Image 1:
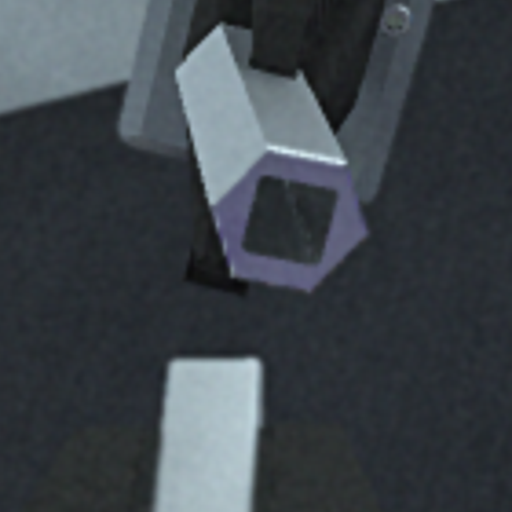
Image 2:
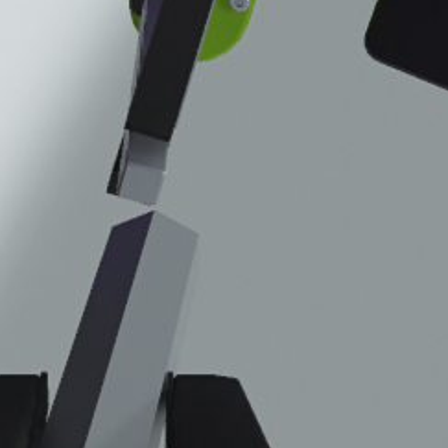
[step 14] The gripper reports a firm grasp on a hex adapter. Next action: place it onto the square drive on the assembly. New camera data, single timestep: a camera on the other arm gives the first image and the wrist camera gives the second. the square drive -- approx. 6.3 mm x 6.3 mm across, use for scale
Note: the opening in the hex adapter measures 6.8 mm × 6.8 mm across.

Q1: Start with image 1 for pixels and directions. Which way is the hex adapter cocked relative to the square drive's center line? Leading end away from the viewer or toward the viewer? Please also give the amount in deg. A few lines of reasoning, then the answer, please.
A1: Leading end at (289, 221)
30 mm back along its center line: (252, 120)
If it were straight, that would be at (291, 88)
The difference has a component of 31.6 px away from the viewer
At about 9.79 px/mm, that's 31.6 / 9.79 = 3.2 mm
Its back end leans asin(3.2 / 30) = 6° that way, so its leading end points toward the viewer
=> Toward, 6°

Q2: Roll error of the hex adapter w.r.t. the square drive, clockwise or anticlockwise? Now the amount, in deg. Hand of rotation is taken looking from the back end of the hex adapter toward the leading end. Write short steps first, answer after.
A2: Across its leading end, its midline runs from (214, 206) to (363, 235)
Matched to the square drive, that would run from (212, 225) to (366, 216)
So it's rolled about 15° anticlockwise
=> Anticlockwise, 15°

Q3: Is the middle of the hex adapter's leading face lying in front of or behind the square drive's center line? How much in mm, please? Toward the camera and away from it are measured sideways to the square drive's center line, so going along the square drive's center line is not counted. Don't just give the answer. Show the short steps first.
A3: Image 1: leading end at (289, 221), square drive at (216, 396)
Image 2: leading end at (156, 249), square drive at (140, 185)
Let g be the gap along the axis, d the offset away from image 1's camera, and s the offset to the right in image 1
s ≈ 4.9 mm
In image 1 it looks 14.5 mm out along the axis: 0.5 g - 0.87 d + 0.03 s = 14.5
In image 2 it looks 3.0 mm across the axis (right is positive): -1.0 d + 0.09 s = 3.0
Solving: g = 24.3 mm, d = -2.6 mm
=> In front, 2.6 mm

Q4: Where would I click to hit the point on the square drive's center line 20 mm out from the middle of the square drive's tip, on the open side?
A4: (226, 271)

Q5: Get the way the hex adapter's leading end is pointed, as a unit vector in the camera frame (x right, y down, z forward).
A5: [0.13, 0.28, -0.95]

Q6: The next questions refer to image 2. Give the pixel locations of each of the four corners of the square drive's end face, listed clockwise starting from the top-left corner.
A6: (127, 165), (163, 174), (153, 205), (118, 196)

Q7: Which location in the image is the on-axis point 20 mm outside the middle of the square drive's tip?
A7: (132, 257)

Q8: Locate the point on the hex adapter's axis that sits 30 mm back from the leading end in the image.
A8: (111, 409)

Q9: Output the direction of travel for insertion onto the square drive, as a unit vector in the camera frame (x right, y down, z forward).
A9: [0.02, -0.52, 0.86]

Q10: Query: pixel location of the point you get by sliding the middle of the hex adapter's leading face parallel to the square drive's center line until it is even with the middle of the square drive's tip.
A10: (163, 160)

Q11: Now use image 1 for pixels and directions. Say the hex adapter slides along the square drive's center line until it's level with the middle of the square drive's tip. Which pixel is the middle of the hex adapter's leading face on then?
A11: (288, 367)

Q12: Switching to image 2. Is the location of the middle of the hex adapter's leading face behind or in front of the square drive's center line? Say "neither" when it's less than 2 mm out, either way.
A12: In front

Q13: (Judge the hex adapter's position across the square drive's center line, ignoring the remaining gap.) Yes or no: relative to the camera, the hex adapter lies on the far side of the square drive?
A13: No
